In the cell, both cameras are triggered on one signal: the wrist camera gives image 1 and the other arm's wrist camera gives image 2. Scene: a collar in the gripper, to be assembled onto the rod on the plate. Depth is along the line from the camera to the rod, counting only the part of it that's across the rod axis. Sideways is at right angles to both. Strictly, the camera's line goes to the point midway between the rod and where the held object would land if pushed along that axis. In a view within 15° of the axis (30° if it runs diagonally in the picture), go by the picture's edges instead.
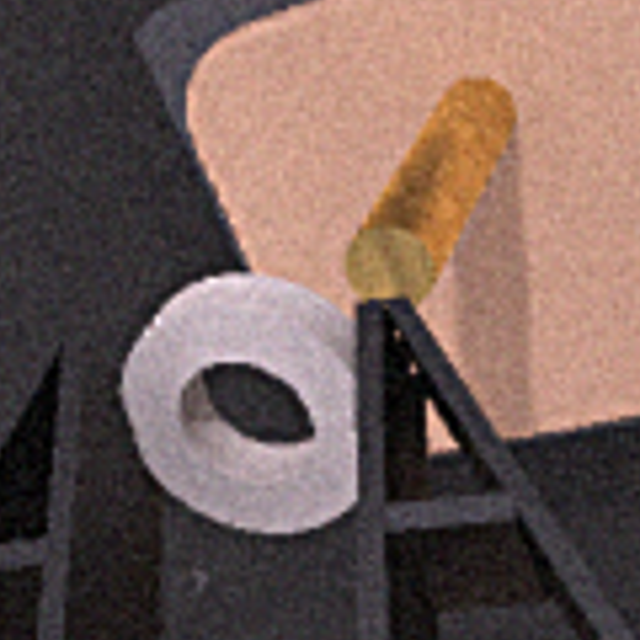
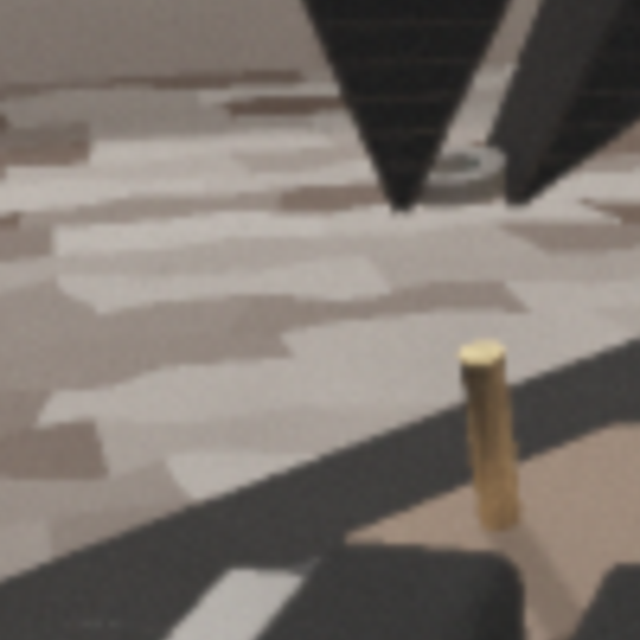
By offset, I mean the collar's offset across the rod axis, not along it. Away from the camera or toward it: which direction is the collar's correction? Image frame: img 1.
Away from the camera.
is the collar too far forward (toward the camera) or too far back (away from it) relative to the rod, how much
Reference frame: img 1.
too far forward, 4.7 mm
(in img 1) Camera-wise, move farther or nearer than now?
Farther
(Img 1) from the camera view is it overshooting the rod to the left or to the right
to the left
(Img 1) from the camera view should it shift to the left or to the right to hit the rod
to the right
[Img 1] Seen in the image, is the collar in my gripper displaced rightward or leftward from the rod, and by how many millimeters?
Leftward, 3.4 mm
